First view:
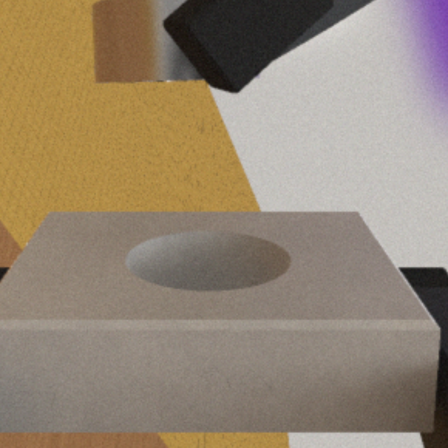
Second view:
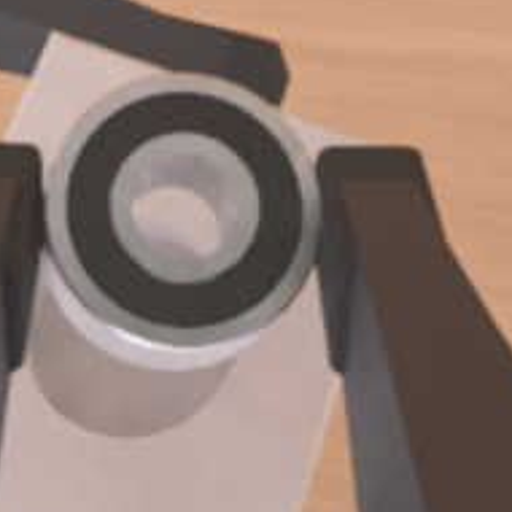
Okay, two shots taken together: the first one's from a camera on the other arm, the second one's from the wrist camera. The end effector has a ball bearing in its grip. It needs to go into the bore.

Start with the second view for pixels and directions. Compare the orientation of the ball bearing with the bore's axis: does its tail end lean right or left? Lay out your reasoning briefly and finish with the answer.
Leading end at (171, 235)
10 mm back along its center line: (182, 210)
If it were straight, that would be at (168, 209)
The difference has a component of 14.0 px right
At about 10.55 px/mm, that's 14.0 / 10.55 = 1.3 mm
Its tail end leans asin(1.3 / 10) = 7° that way, so its leading end points left
=> right
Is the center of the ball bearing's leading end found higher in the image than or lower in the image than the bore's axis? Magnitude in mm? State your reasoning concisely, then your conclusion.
Leading end at (171, 235), bore at (129, 319)
Gap along the axis ≈ 28.4 mm
Pushed straight in, it lands at (177, 293)
Its miss has a component of 25.7 px up in the image
Scale that way ≈ 8.45 px/mm
Offset = 25.7 / 8.45 = 3.0 mm
=> higher, 3.0 mm
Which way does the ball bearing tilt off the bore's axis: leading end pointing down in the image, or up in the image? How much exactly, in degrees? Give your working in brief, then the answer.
Leading end at (171, 235)
10 mm back along its center line: (182, 210)
If it were straight, that would be at (168, 209)
The difference has a component of 1.6 px down in the image
At about 10.41 px/mm, that's 1.6 / 10.41 = 0.2 mm
Its tail end leans asin(0.2 / 10) = 1° that way, so its leading end points up in the image
=> up, 1°
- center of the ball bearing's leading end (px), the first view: (178, 80)
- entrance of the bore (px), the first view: (208, 257)
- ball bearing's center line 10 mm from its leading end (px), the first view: (175, 17)
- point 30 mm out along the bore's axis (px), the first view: (208, 73)
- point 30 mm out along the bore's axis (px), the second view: (113, 261)
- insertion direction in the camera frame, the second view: [0.01, 0.45, 0.89]
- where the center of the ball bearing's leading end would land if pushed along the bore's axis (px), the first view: (179, 248)
